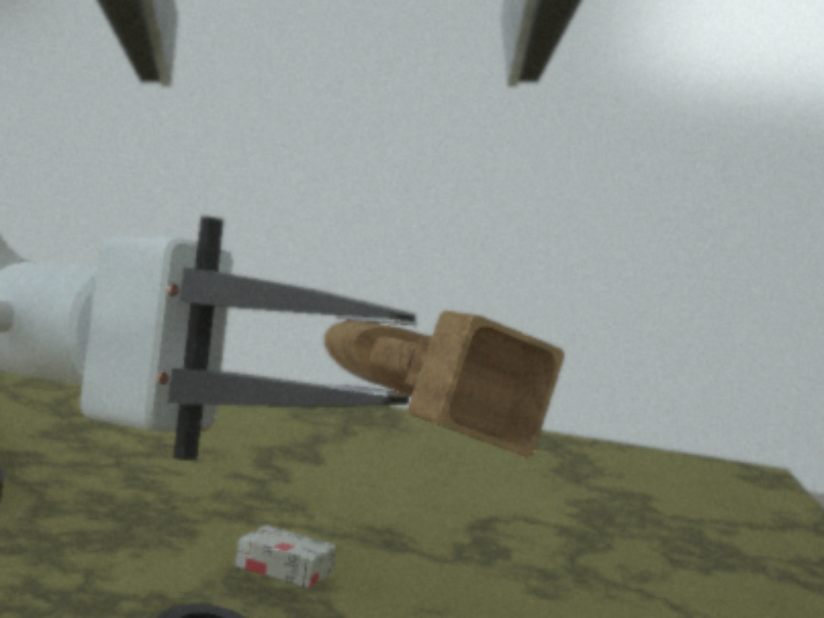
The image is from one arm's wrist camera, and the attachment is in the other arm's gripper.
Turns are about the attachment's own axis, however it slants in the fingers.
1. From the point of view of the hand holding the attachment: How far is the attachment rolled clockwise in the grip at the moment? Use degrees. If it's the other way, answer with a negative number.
-14

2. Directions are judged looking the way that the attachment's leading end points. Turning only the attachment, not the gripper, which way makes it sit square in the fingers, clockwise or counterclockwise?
clockwise

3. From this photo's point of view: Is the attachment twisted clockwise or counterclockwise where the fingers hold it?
clockwise

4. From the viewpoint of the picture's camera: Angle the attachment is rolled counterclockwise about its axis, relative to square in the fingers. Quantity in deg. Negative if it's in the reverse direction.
-14
